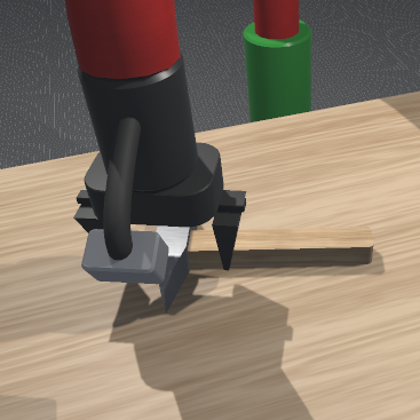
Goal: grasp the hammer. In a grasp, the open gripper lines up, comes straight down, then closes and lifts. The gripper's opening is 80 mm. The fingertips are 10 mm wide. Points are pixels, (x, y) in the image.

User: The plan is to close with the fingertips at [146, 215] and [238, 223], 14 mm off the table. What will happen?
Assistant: It's held firmly, and lifts cleanly.
